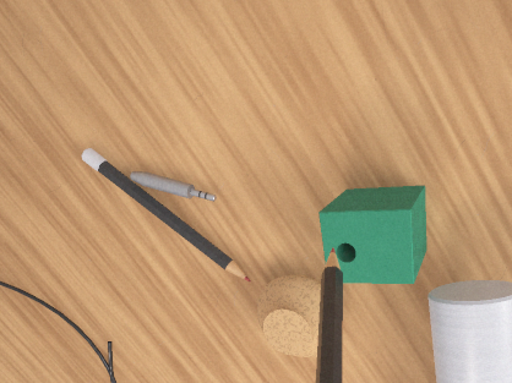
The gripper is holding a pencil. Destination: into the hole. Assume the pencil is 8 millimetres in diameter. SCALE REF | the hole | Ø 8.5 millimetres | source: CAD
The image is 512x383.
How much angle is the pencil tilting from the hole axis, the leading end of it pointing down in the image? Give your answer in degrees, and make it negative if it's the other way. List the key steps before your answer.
Leading end at (333, 248)
50 mm back along its center line: (329, 348)
If it were straight, that would be at (283, 303)
The difference has a component of 45.8 px down in the image
At about 2.88 px/mm, that's 45.8 / 2.88 = 15.9 mm
Its back end leans asin(15.9 / 50) = 19° that way, so its leading end points up in the image
=> -19
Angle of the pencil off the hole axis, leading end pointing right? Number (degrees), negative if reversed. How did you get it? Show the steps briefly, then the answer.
Leading end at (333, 248)
50 mm back along its center line: (329, 348)
If it were straight, that would be at (283, 303)
The difference has a component of 39.5 px right
At about 3.14 px/mm, that's 39.5 / 3.14 = 12.6 mm
Its back end leans asin(12.6 / 50) = 15° that way, so its leading end points left
=> -15
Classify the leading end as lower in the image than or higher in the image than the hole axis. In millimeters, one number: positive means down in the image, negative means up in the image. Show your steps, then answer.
Leading end at (333, 248), hole at (346, 252)
Gap along the axis ≈ 14.8 mm
Pushed straight in, it lands at (343, 236)
Its miss has a component of 15.8 px up in the image
Scale that way ≈ 2.33 px/mm
Offset = 15.8 / 2.33 = 6.8 mm
=> -6.8
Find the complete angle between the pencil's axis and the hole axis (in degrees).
24
